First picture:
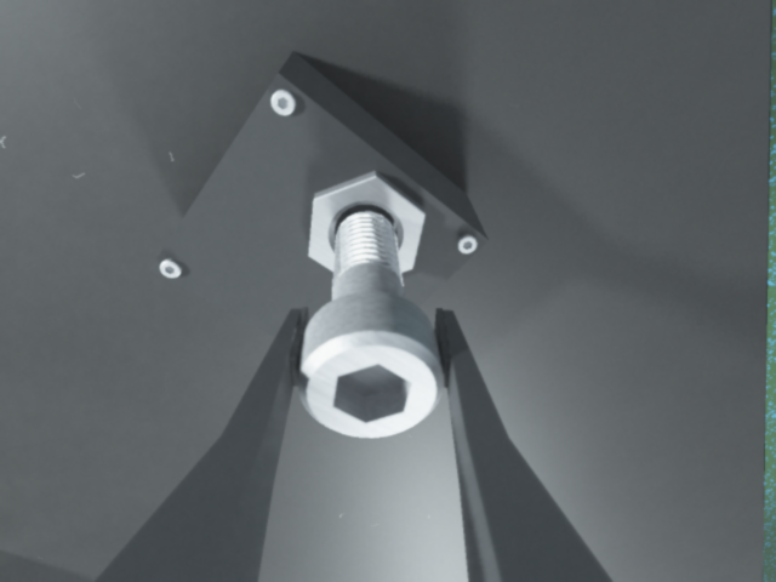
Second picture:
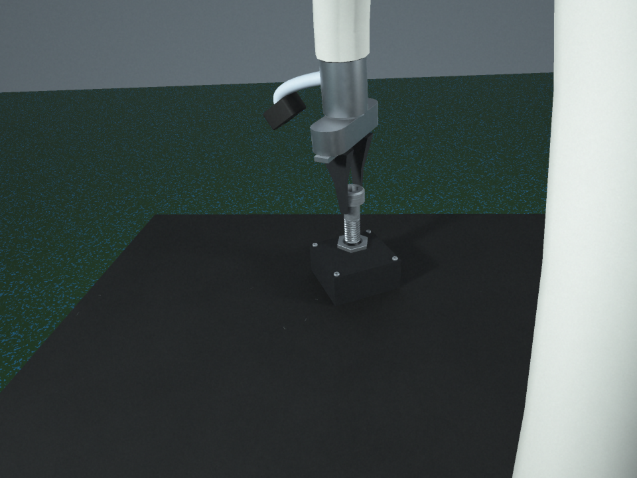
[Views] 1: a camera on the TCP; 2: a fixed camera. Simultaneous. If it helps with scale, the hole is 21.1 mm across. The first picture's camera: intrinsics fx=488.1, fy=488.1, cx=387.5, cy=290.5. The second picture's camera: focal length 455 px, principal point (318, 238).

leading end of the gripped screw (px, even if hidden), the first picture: (366, 237)
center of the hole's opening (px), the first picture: (366, 236)
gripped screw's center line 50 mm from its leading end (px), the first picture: (369, 334)
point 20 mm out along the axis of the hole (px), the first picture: (367, 267)
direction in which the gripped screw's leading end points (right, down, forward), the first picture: [-0.05, -0.56, 0.83]
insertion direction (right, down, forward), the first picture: [-0.05, -0.56, 0.83]
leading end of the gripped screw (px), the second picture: (352, 239)
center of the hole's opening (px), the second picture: (352, 240)
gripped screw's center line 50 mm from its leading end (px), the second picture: (351, 204)
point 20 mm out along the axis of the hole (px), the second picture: (352, 226)
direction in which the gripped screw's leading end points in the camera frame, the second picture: [0.06, 0.86, 0.51]
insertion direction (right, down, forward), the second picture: [0.06, 0.86, 0.51]
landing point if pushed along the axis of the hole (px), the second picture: (352, 240)
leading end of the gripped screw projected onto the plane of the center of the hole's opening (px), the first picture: (366, 236)
